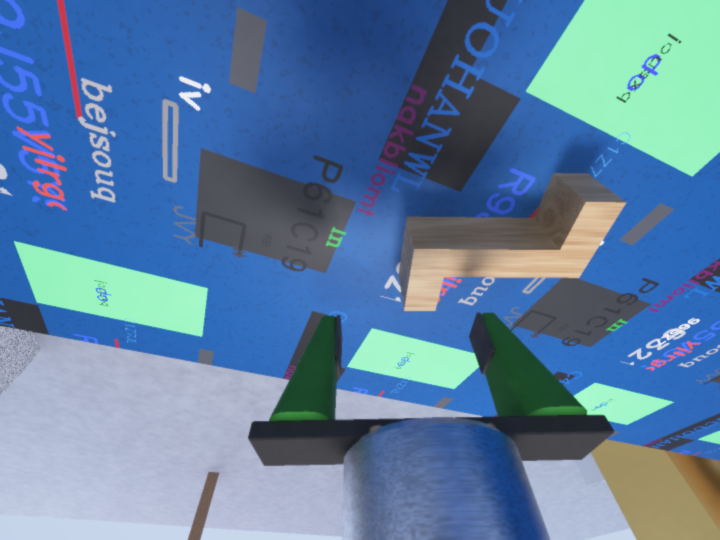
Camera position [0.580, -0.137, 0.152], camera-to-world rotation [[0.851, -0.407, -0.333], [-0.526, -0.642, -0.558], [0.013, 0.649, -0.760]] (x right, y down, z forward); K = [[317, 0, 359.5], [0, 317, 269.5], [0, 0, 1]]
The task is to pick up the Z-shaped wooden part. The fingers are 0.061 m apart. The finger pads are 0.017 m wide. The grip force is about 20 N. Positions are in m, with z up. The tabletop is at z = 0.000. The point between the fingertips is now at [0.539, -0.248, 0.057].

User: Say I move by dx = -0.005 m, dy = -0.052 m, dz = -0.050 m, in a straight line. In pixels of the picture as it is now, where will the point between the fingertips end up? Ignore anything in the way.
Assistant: [424, 312]

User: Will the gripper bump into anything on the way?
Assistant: No

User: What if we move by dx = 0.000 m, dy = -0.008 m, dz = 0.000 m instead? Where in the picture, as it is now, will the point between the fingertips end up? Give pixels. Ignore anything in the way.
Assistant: [414, 334]

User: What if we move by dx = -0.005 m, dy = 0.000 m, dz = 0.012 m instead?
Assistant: [400, 349]

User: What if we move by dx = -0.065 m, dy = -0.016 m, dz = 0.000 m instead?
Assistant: [316, 381]

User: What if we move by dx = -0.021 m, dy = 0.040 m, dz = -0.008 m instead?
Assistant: [321, 279]
